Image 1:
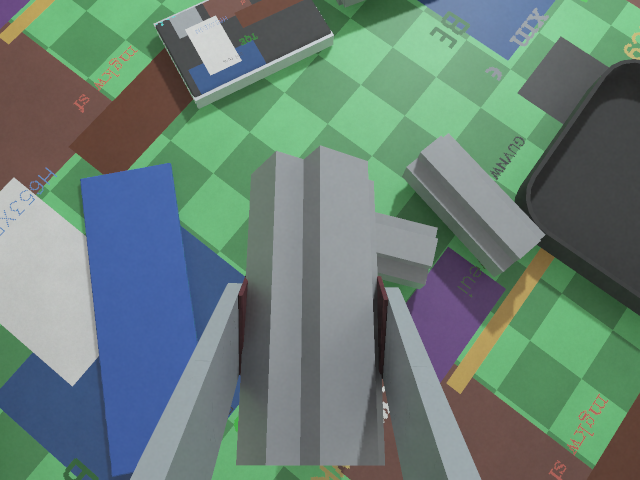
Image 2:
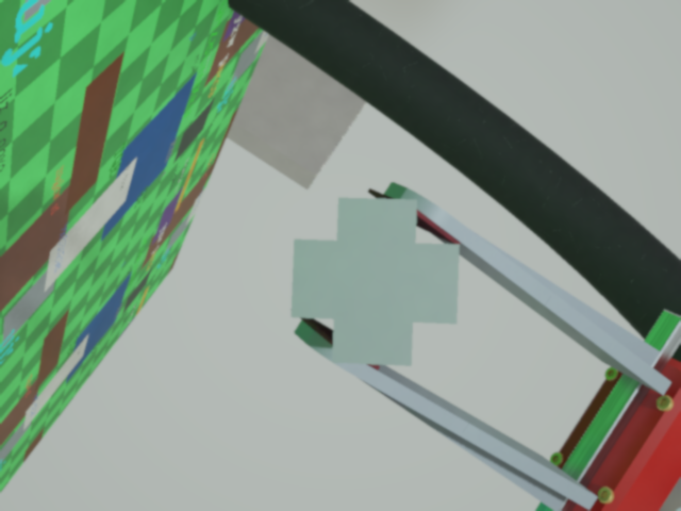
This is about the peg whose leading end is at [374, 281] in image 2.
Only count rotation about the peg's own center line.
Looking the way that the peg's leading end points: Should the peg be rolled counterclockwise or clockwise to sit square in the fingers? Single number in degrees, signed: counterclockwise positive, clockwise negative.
31
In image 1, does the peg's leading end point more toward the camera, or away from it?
Away
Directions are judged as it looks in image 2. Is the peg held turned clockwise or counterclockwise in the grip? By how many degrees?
Counterclockwise, 31 deg
